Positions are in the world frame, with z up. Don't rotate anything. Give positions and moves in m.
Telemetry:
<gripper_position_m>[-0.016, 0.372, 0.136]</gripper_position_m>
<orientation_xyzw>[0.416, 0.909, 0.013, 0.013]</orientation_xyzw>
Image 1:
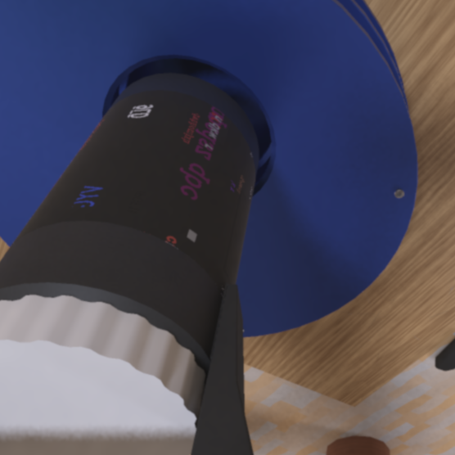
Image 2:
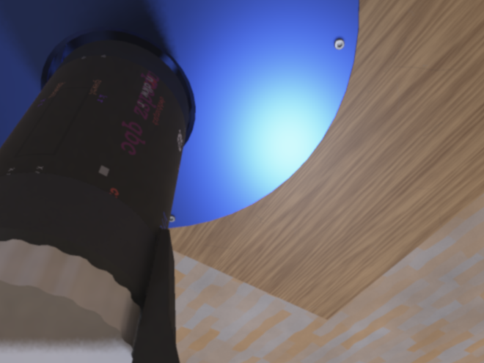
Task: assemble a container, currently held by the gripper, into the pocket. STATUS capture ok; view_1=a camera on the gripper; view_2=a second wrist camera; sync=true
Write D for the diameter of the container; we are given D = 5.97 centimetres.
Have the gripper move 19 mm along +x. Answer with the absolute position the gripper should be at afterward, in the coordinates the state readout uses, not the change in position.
[0.003, 0.372, 0.136]
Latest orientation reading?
[0.416, 0.909, 0.013, 0.013]
